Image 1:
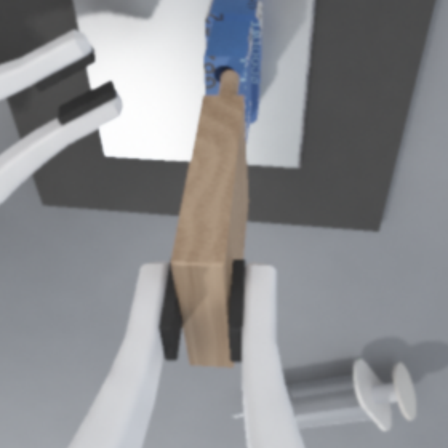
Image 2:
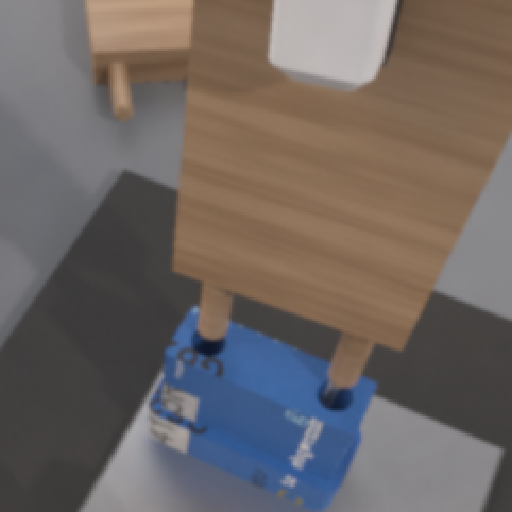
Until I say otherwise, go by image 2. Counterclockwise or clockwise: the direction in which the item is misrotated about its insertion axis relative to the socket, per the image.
counterclockwise

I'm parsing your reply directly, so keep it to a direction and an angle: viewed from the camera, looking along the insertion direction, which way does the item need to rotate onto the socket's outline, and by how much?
clockwise 2°

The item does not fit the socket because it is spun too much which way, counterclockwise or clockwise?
counterclockwise

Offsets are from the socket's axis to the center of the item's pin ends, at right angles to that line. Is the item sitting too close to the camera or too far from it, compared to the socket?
Too far

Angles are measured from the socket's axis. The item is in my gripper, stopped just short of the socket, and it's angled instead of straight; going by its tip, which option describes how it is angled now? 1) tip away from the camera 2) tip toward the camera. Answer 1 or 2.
2

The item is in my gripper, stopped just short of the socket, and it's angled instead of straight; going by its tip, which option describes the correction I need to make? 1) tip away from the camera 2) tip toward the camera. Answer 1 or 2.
1
